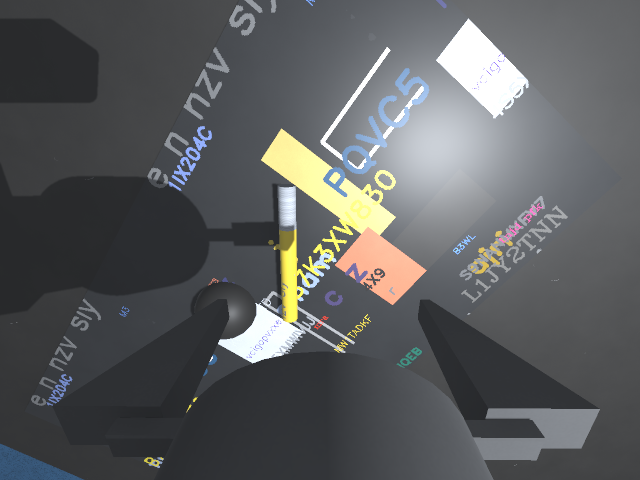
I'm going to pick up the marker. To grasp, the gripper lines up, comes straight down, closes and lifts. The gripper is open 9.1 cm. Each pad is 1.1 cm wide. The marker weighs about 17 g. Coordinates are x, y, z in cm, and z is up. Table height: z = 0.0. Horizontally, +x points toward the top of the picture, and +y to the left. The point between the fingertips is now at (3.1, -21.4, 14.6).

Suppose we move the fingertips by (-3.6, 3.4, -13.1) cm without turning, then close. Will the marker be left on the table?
Yes.

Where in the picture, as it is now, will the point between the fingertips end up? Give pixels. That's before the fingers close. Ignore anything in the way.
(287, 259)

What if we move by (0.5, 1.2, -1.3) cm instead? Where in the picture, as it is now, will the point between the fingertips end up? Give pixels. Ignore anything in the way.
(299, 284)

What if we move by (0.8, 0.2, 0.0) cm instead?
(318, 293)
